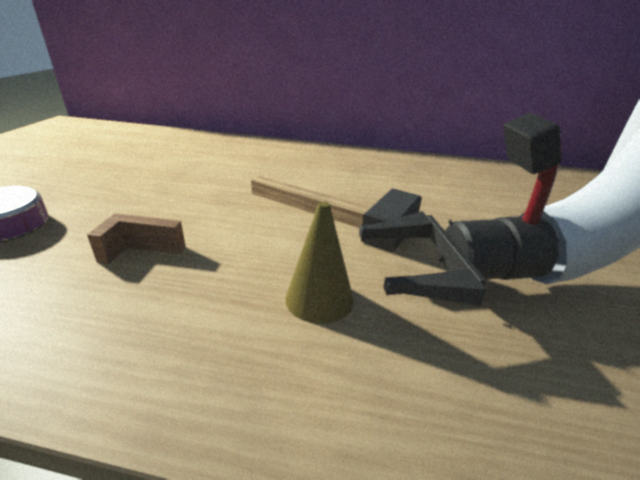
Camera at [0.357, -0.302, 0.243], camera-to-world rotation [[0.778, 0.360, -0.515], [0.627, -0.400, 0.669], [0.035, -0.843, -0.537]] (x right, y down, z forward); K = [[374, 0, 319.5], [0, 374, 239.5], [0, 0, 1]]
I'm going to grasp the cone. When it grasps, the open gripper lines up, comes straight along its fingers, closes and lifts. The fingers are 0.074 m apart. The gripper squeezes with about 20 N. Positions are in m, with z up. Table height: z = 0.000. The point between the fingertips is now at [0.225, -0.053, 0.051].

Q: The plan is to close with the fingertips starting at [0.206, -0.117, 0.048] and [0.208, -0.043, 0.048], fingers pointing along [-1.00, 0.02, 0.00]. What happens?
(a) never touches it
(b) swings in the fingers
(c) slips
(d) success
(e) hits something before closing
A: c
